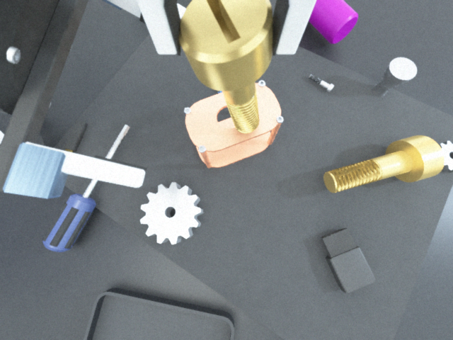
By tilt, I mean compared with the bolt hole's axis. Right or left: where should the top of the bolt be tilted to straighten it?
right

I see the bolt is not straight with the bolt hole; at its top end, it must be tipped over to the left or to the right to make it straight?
It must be tipped to the right.

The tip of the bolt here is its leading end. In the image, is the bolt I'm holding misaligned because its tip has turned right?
Yes

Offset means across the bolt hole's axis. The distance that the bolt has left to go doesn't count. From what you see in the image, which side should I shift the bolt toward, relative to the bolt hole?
The left

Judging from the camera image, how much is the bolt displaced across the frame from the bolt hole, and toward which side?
13.7 mm toward the right

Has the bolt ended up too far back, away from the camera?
No

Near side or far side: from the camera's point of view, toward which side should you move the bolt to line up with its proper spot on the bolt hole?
Far side

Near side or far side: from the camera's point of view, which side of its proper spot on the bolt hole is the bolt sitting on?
Near side
